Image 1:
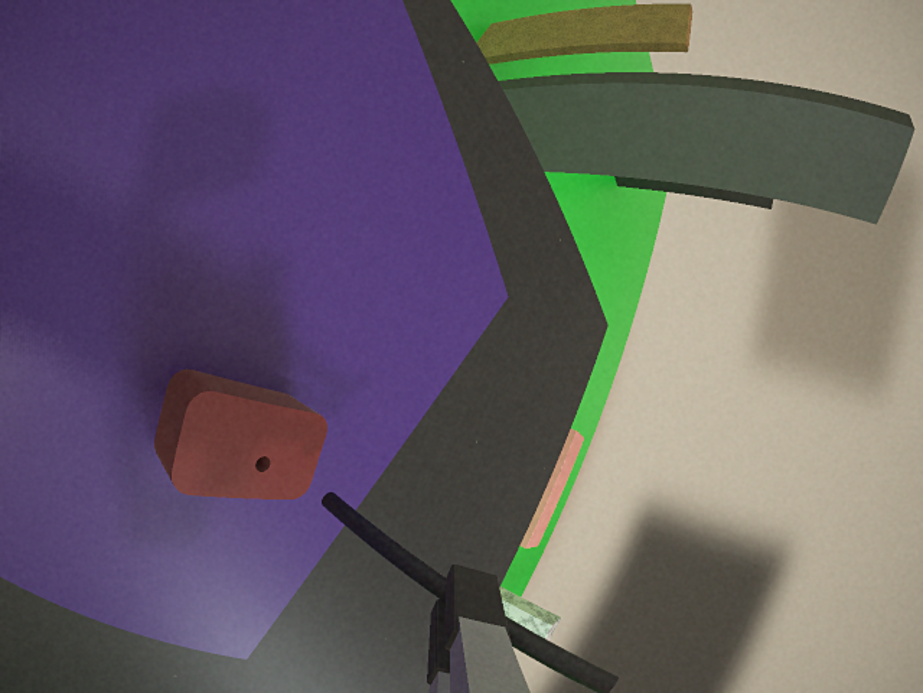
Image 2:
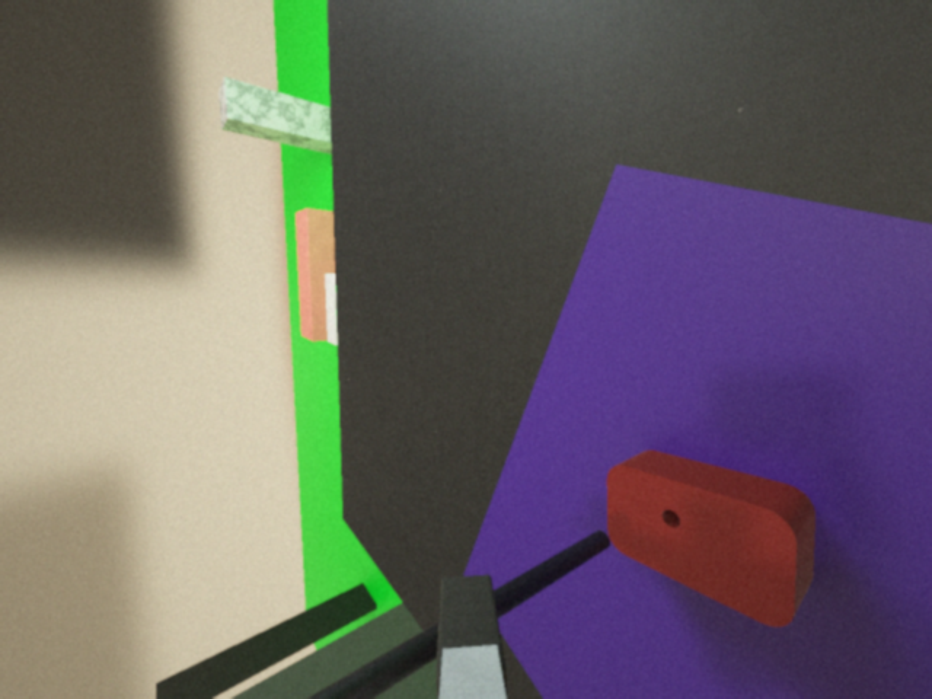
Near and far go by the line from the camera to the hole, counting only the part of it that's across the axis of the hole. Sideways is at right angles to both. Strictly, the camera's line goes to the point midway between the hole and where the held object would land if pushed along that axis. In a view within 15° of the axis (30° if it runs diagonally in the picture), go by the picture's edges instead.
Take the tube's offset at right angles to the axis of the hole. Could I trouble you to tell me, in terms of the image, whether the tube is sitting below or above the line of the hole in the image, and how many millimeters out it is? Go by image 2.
Above, 8 mm

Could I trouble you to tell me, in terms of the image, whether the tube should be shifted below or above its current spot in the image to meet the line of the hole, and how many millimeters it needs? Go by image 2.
Below, 8 mm

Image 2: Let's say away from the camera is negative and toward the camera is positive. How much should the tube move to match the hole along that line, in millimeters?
+9 mm

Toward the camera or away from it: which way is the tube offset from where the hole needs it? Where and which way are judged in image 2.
Away

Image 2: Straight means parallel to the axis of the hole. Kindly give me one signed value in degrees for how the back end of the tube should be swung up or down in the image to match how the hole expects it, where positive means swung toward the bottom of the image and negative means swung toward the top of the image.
+2°
